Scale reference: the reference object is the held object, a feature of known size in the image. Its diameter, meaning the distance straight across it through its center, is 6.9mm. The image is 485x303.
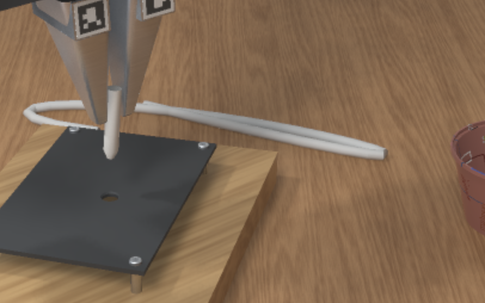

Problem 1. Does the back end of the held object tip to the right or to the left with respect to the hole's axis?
Right
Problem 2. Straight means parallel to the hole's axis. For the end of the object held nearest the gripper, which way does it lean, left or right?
right
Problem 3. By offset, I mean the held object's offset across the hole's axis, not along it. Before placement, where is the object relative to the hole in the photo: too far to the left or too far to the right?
It's too far to the right.
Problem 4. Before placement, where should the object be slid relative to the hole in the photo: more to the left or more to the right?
It should be slid more to the left.
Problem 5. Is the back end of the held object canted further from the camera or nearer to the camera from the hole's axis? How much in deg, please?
Further, 3°
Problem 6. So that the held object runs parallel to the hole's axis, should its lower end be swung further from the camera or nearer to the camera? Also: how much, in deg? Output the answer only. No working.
Further, 3°
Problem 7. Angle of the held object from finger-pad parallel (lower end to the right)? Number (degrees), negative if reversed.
-8
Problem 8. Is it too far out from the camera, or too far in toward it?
Too far in toward the camera, 1.9 mm.
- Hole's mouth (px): (110, 196)
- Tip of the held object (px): (110, 157)
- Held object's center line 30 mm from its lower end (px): (113, 96)
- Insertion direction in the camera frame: [0.04, 0.84, 0.54]
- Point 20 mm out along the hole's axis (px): (108, 159)
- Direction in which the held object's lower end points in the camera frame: [-0.04, 0.86, 0.50]
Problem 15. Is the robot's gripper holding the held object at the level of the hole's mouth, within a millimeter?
No
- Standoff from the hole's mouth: 21.8 mm
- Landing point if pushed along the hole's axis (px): (112, 198)
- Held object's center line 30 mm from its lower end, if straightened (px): (108, 98)
